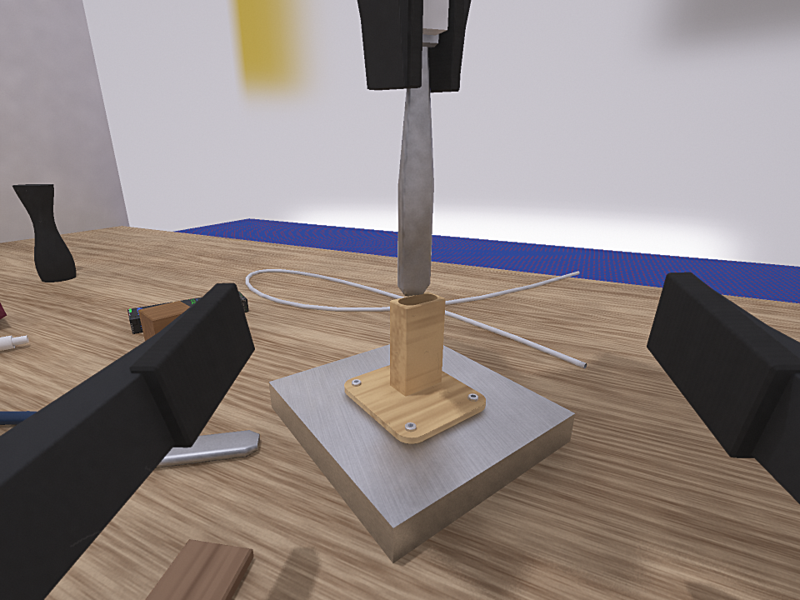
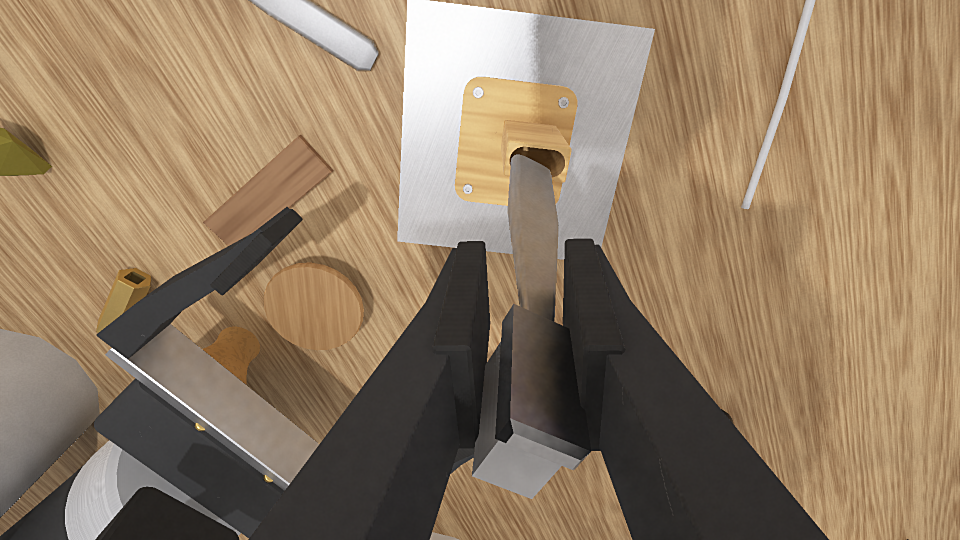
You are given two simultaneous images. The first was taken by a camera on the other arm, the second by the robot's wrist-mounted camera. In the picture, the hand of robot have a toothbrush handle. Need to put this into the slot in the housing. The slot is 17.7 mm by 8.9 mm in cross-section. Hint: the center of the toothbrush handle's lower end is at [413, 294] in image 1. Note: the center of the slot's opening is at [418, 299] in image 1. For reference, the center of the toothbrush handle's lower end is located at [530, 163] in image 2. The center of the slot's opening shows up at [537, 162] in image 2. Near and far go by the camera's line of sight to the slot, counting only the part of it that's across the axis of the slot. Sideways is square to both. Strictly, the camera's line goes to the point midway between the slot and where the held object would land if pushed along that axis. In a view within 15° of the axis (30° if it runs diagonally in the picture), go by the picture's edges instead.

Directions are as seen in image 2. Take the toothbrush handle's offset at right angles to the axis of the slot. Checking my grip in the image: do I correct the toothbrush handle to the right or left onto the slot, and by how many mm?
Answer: Right, 2.1 mm
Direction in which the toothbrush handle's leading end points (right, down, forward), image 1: [-0.01, 0.91, 0.41]

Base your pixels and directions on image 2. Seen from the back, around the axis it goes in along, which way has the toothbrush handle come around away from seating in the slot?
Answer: Clockwise

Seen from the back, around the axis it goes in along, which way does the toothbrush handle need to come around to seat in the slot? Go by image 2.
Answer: Counterclockwise

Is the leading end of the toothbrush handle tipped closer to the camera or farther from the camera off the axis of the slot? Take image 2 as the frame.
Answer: Closer
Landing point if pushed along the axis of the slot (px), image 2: [530, 161]
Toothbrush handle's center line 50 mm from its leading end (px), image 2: [533, 233]

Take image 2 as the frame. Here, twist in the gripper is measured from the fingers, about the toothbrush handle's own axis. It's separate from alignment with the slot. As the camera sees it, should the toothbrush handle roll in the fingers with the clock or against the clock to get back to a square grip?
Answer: against the clock
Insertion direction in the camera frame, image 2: [0.02, -0.44, 0.90]
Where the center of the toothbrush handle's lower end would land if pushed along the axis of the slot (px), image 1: [413, 300]

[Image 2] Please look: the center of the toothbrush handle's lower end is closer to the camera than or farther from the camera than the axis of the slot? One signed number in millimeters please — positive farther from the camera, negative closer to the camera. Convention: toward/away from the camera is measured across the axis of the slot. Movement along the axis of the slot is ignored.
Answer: -1.0

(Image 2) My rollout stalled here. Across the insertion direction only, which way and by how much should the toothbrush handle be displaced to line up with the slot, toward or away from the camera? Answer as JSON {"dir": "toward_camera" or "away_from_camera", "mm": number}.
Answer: {"dir": "away_from_camera", "mm": 1.0}
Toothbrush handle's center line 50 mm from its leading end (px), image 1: [416, 160]
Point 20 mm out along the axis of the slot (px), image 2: [543, 180]
